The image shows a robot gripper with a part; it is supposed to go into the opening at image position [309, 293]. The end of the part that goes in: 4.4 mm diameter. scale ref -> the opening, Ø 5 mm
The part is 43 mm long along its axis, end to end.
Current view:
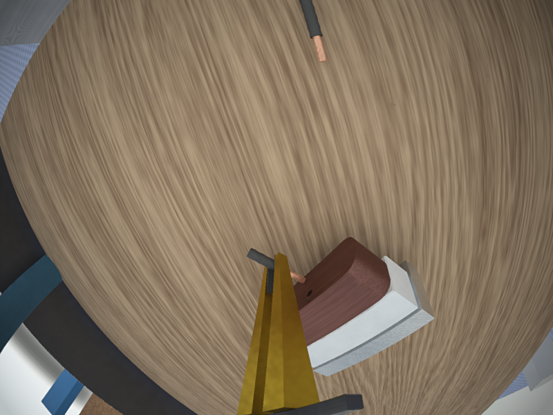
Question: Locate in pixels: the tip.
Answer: (304, 280)
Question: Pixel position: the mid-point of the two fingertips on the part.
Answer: (275, 260)
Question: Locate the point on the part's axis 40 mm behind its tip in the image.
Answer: (252, 253)
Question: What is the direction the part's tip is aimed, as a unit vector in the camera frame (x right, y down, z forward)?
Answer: [0.88, 0.47, -0.04]
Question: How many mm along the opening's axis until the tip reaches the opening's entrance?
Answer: 1.1 mm
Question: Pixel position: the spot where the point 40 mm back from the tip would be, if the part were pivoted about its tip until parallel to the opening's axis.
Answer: (255, 248)
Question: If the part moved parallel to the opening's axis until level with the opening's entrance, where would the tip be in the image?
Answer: (305, 281)
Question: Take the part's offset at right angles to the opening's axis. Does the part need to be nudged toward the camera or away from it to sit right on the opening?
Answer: Toward it
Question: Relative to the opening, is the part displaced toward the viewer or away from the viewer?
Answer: Away from the viewer
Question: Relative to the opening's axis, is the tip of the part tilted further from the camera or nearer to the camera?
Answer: nearer
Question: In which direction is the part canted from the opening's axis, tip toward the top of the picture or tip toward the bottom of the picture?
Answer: up
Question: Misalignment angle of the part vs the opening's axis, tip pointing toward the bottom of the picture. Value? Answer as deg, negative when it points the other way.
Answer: -6
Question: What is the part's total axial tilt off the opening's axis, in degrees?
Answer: 11 degrees
